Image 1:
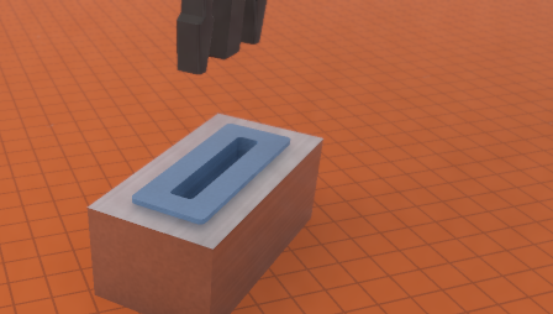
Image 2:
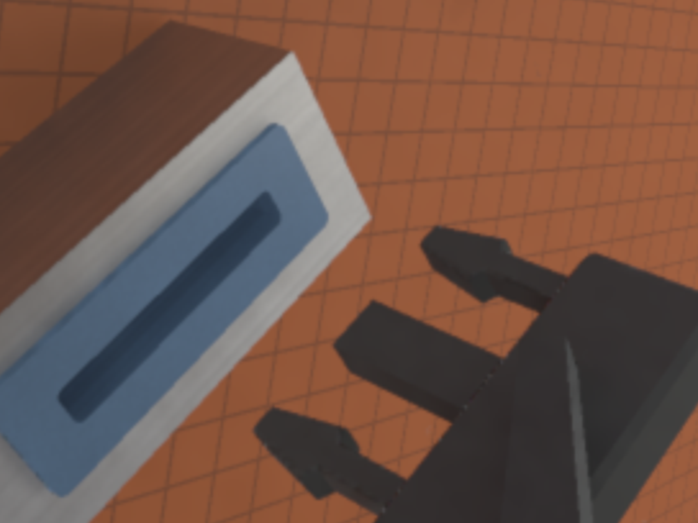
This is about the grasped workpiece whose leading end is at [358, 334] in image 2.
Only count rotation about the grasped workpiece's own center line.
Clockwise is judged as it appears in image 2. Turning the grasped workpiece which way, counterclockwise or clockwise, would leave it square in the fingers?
clockwise
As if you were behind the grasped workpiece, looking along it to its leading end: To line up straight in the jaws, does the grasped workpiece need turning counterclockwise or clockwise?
clockwise
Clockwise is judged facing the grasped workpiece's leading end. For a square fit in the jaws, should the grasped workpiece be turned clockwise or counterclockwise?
counterclockwise
